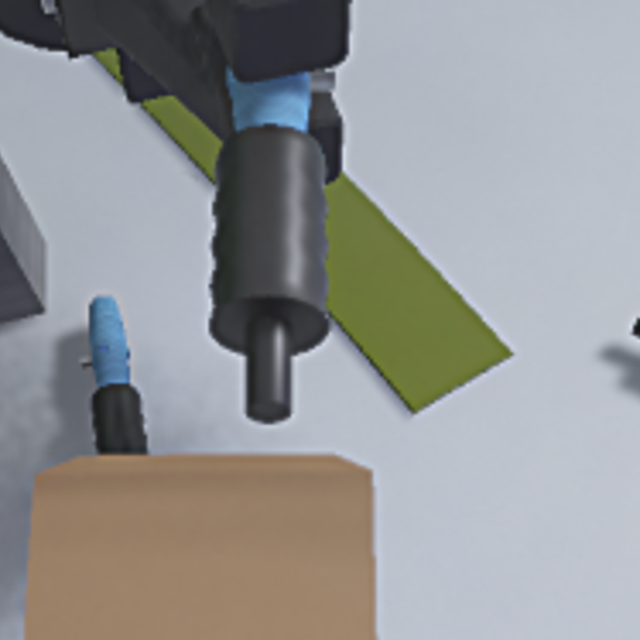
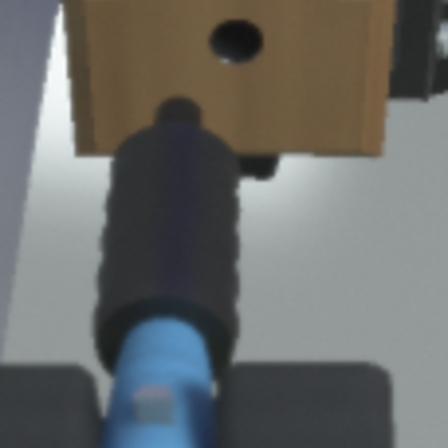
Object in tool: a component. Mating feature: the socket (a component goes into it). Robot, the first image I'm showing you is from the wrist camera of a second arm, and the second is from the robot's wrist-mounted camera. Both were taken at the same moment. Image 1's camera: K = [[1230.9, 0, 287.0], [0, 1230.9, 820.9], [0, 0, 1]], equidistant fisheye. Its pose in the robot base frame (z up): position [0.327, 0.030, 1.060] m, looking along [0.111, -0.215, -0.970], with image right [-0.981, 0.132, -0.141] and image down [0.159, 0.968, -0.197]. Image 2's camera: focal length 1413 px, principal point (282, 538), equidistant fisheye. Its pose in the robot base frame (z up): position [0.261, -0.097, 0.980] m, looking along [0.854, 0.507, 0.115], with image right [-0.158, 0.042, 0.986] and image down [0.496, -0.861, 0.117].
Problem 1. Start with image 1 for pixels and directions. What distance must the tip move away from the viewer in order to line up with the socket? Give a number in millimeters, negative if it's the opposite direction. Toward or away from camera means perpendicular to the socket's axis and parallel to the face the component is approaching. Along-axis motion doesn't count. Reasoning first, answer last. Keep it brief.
Image 1: tip at (268, 413), socket at (264, 522)
Image 2: tip at (178, 115), socket at (236, 41)
Let g be the gap along the axis, d the offset away from image 1's camera, and s the offset to the right in image 1
s ≈ 0.2 mm
In image 1 it looks 8.2 mm out along the axis: 0.92 g - 0.39 d = 8.2
In image 2 it looks -4.2 mm across the axis (right is positive): -1.0 d - 0.03 s = -4.2
Solving: g = 10.7 mm, d = 4.2 mm
Answer: -4.2
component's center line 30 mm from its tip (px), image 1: (270, 115)
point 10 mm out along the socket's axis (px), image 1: (265, 394)
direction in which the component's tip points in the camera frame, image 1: [0.00, 0.99, -0.16]
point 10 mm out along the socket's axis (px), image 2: (235, 111)
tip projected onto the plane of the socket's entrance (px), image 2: (184, 40)
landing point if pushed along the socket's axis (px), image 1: (267, 545)
